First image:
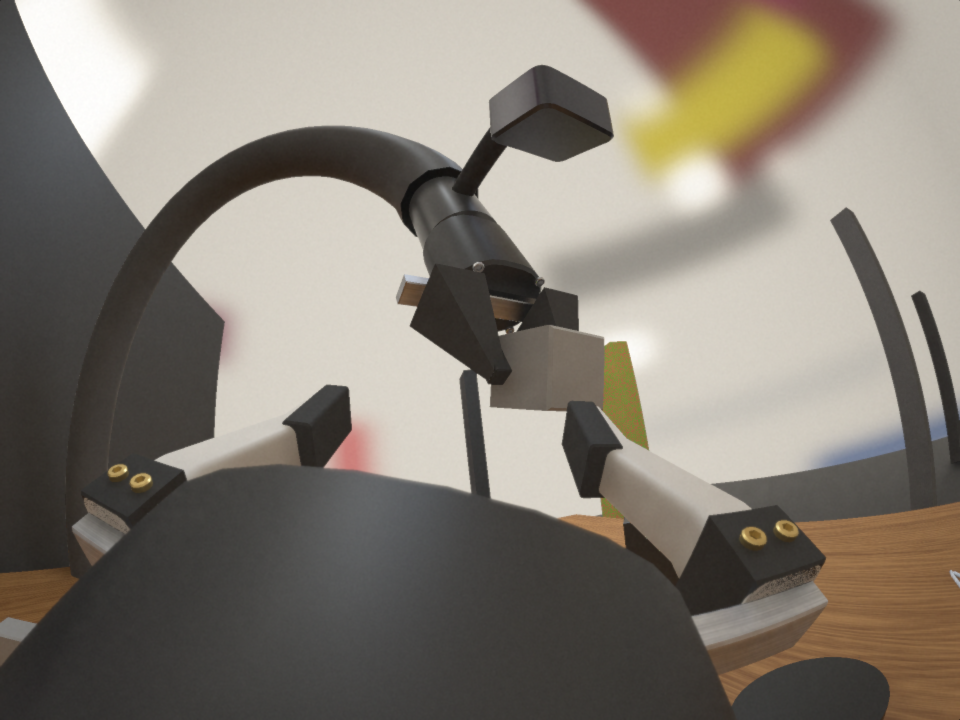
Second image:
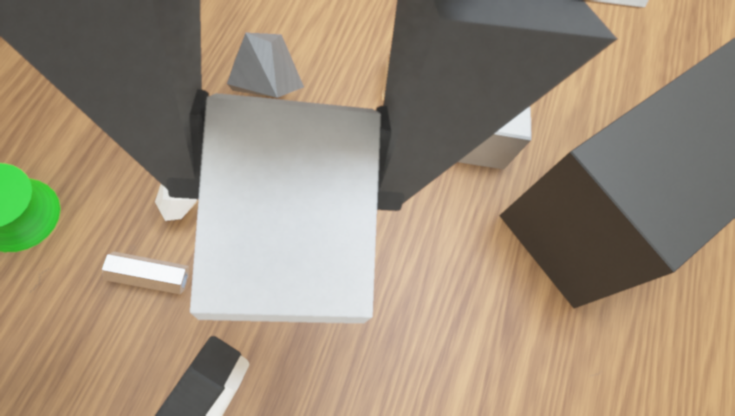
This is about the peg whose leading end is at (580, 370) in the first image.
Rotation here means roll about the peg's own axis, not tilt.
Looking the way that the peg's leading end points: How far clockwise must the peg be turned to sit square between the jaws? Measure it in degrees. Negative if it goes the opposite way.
2
